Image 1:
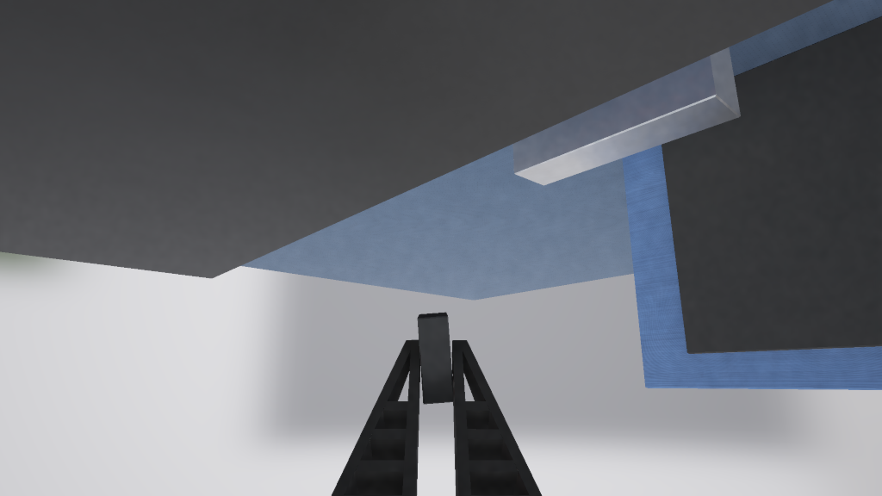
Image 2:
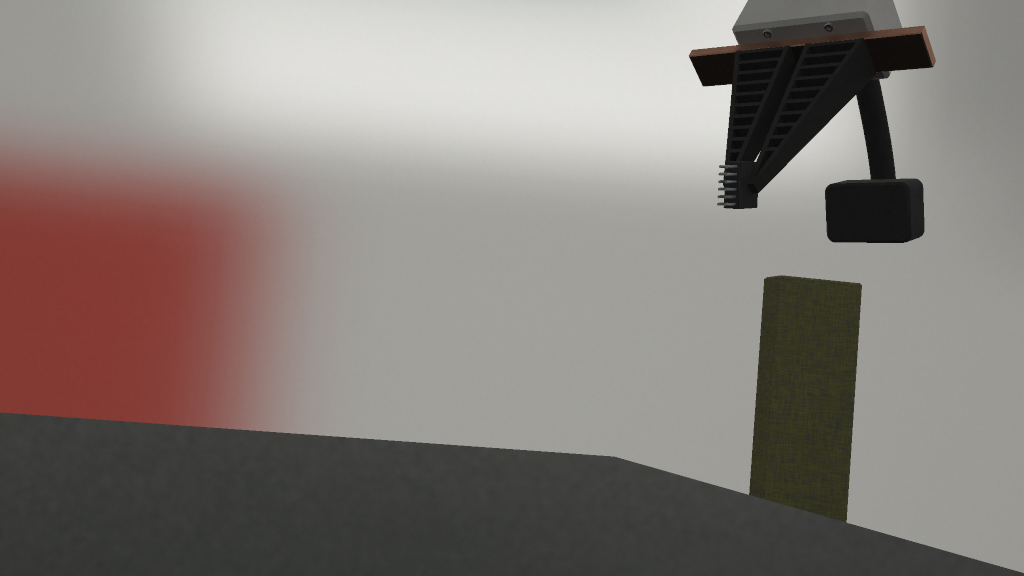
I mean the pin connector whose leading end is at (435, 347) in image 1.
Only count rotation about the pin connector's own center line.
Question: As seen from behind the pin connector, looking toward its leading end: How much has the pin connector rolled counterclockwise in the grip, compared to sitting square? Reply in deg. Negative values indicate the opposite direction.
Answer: 4.3

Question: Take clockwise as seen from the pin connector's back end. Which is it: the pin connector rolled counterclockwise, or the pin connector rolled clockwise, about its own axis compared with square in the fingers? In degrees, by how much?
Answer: Counterclockwise, 4.3°

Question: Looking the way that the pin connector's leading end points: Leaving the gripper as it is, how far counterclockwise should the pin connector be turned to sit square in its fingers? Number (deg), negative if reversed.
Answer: -4.3

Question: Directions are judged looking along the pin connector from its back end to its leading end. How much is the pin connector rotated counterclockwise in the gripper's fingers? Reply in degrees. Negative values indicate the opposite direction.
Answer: 4.3
